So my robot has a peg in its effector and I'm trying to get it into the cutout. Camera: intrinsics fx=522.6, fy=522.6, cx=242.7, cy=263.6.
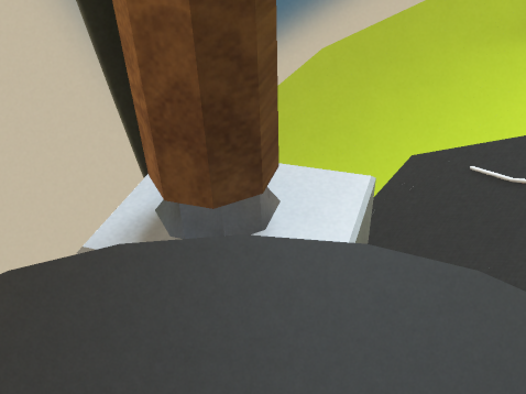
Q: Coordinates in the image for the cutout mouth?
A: [217, 205]
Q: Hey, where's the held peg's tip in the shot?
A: [213, 171]
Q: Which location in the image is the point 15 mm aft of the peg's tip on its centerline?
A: [202, 73]
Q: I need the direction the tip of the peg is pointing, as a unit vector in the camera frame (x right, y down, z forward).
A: [0.06, 0.75, 0.66]
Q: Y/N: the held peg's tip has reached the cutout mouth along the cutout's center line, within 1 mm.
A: no
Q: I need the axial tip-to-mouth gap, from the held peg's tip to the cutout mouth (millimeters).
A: 6.4
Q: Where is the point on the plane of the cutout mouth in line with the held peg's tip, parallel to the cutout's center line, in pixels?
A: [217, 205]
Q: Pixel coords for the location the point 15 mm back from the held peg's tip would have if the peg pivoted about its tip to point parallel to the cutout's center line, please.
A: [202, 73]
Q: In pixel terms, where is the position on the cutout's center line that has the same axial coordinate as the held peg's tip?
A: [213, 171]
